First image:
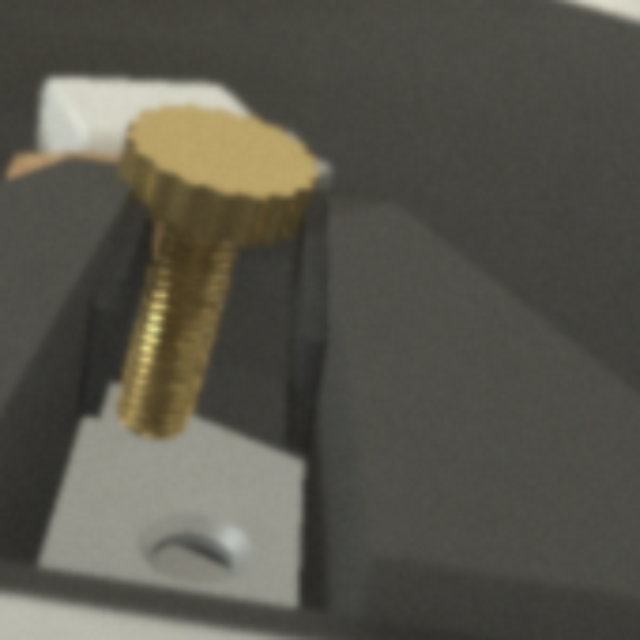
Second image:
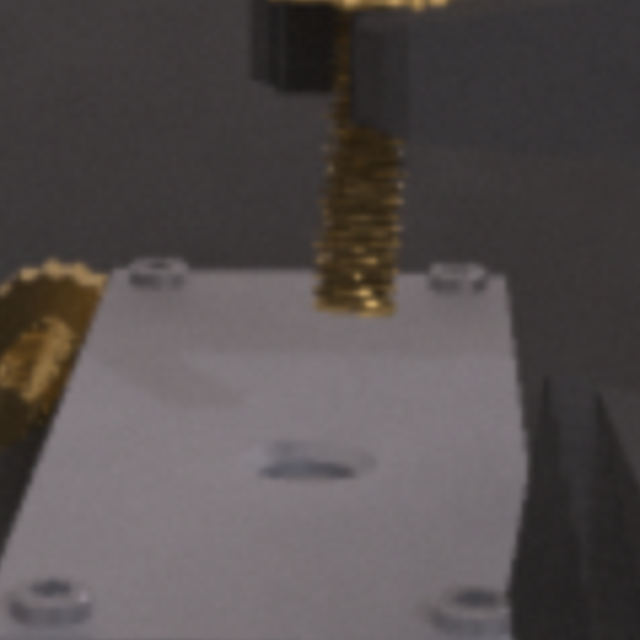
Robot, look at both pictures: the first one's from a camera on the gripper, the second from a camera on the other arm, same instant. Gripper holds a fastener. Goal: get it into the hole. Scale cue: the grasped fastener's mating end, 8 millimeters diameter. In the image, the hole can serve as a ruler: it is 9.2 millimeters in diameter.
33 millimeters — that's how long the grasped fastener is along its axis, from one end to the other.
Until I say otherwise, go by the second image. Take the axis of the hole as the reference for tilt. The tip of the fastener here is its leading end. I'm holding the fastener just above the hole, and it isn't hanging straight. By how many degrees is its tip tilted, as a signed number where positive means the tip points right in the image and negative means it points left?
-3.6°
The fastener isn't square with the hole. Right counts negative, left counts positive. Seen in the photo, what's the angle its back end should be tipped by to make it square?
3.6°
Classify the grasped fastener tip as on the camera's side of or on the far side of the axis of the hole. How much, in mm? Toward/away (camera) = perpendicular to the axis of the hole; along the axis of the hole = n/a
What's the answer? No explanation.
camera's side, 5.4 mm
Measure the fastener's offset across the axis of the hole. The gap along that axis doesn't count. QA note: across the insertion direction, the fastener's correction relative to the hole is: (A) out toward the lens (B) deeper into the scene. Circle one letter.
B
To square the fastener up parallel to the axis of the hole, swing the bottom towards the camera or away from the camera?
away
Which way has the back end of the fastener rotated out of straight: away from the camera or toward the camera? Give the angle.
Away from the camera, 8.8°
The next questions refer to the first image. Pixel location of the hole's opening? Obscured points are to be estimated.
(195, 546)
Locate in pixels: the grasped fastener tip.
(151, 418)
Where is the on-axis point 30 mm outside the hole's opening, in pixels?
(232, 295)
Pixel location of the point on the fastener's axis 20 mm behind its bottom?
(194, 257)
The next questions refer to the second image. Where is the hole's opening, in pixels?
(307, 460)
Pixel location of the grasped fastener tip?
(353, 311)
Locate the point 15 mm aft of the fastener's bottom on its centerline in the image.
(365, 142)
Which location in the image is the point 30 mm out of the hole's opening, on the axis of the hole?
(309, 136)
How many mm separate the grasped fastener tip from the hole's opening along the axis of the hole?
15.3 mm
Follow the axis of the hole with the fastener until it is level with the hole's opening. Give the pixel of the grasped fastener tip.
(352, 478)
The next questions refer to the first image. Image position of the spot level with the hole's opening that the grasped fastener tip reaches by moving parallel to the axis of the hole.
(134, 544)
